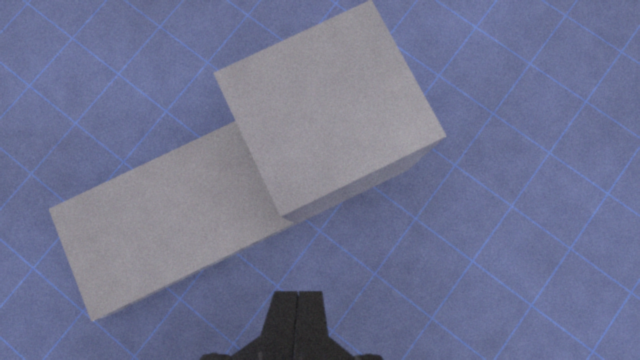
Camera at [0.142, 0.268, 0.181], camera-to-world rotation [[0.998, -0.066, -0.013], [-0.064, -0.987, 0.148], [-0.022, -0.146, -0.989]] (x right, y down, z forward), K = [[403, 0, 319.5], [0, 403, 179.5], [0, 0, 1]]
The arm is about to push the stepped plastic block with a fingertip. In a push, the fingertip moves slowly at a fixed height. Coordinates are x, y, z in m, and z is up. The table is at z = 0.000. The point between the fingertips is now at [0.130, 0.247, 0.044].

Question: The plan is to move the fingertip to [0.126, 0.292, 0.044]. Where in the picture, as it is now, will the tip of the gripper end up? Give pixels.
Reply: [279, 171]

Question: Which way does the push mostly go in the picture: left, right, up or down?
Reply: up

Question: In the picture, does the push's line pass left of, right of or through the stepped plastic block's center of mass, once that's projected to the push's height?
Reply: Through it

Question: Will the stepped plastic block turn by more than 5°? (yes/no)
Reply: no

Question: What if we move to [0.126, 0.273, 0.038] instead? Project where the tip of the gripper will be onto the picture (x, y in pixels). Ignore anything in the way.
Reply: [282, 227]

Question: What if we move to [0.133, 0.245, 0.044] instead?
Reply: [306, 312]

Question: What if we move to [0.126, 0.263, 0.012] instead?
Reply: [291, 253]

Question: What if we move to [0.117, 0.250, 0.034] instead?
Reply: [261, 295]

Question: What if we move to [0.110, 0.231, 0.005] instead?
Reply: [259, 333]
